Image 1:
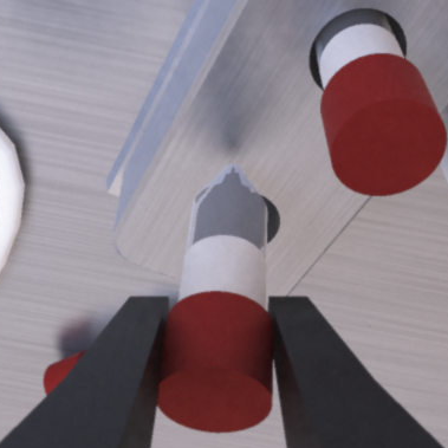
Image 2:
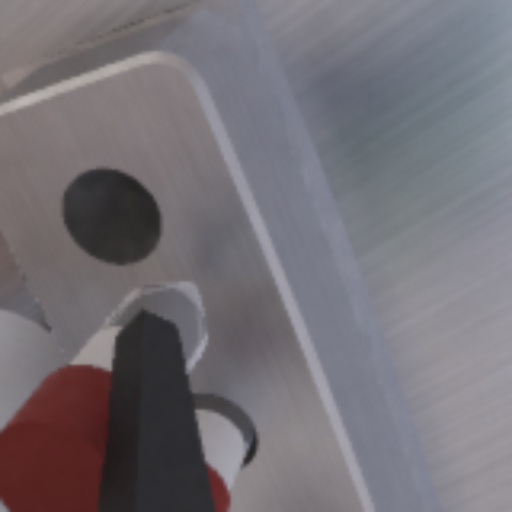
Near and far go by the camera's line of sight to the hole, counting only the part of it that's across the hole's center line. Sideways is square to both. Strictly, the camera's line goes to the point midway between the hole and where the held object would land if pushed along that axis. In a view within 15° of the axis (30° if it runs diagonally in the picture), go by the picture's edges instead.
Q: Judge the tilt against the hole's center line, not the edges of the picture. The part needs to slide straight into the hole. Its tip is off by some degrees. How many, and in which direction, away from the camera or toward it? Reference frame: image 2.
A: 4 degrees, away from the camera.

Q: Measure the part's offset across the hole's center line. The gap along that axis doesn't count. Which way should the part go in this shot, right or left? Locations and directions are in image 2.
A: It should go left.
